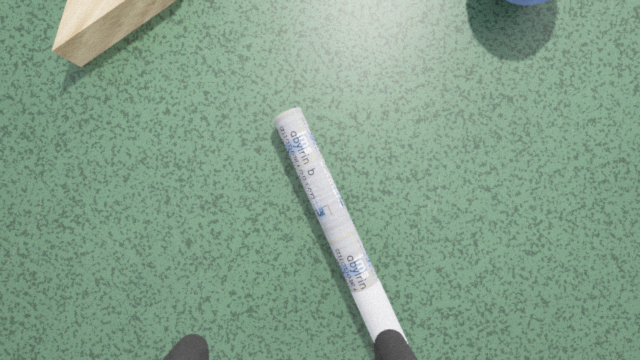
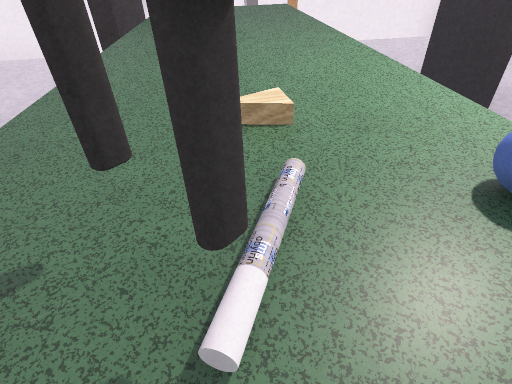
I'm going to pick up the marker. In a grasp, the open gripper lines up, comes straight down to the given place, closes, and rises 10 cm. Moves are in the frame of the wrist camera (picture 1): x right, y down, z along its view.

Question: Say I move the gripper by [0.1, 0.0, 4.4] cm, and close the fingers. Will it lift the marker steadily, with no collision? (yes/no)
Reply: no

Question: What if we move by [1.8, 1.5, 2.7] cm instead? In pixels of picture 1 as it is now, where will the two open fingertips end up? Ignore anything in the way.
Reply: [264, 359] and [401, 355]

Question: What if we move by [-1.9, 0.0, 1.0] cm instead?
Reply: [172, 345] and [325, 341]

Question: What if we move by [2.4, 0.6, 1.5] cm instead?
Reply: [274, 352] and [421, 348]
